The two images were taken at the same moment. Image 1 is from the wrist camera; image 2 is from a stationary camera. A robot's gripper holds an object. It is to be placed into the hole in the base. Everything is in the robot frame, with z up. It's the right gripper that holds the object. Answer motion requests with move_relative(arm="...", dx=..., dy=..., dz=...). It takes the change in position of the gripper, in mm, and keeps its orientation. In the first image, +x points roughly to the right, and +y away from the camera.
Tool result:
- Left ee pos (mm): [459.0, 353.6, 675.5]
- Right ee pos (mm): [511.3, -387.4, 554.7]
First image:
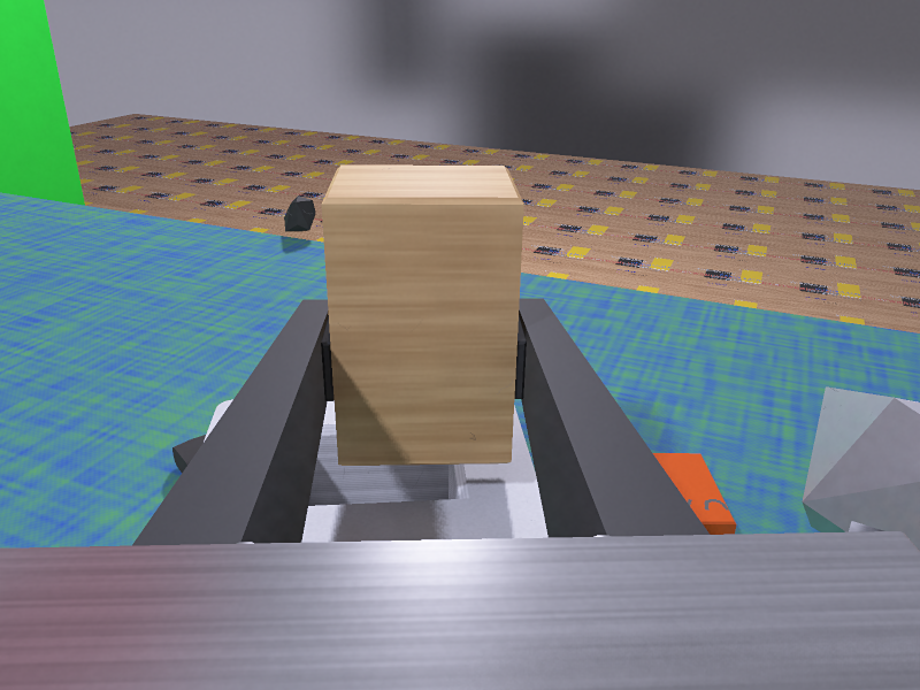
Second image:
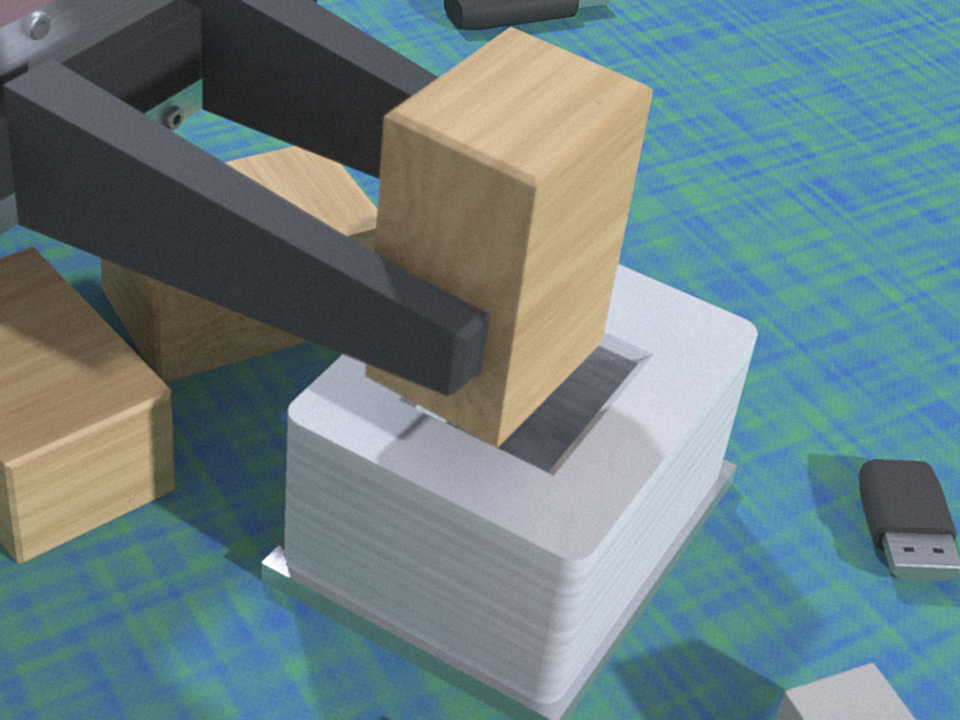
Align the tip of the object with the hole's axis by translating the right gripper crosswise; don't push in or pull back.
move_relative(arm="right", dx=-11.2, dy=4.0, dz=0.0)
